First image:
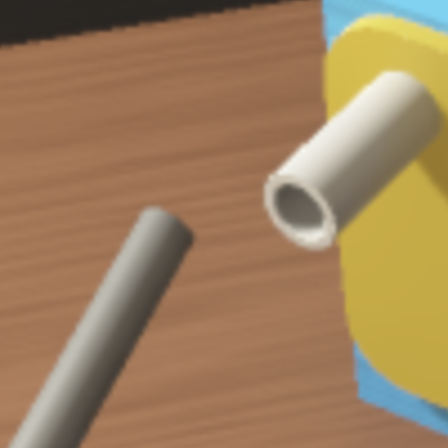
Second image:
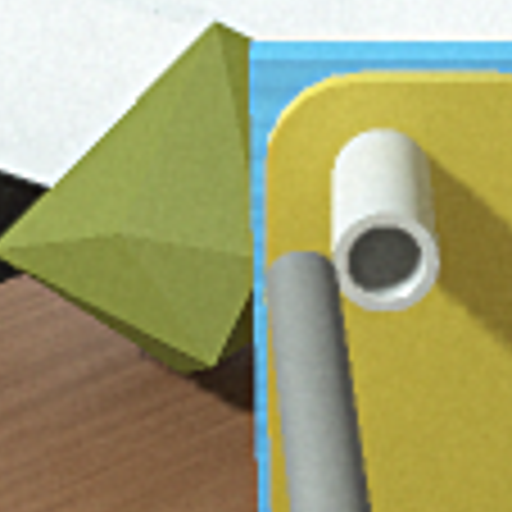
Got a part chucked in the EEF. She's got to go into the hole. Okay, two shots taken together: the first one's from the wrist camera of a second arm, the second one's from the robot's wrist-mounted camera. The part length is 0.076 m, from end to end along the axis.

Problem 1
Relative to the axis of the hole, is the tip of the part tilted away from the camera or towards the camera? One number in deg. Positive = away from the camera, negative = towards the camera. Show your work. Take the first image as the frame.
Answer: If it were straight, the part would be seen about 55° from end-on
It's seen about 66° from end-on
Its back end leans 66 - 55 = 11° away from the camera, so its tip points towards the camera
Answer: -11
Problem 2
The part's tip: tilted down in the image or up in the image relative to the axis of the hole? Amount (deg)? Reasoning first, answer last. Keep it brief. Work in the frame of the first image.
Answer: Tip at (168, 226)
30 mm back along its center line: (58, 422)
If it were straight, that would be at (15, 365)
The difference has a component of 71.1 px down in the image
At about 8.62 px/mm, that's 71.1 / 8.62 = 8.2 mm
Its back end leans asin(8.2 / 30) = 16° that way, so its tip points up in the image
Answer: up, 16°
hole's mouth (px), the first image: (299, 211)
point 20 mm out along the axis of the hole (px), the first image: (208, 298)
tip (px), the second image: (301, 278)
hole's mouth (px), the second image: (385, 262)
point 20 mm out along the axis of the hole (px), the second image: (388, 341)
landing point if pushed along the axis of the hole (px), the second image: (304, 220)
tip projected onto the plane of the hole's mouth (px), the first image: (240, 160)
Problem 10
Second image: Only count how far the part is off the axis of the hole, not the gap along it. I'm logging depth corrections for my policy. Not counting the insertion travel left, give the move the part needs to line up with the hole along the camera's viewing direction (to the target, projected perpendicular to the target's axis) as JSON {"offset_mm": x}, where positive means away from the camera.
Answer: {"offset_mm": 4.9}
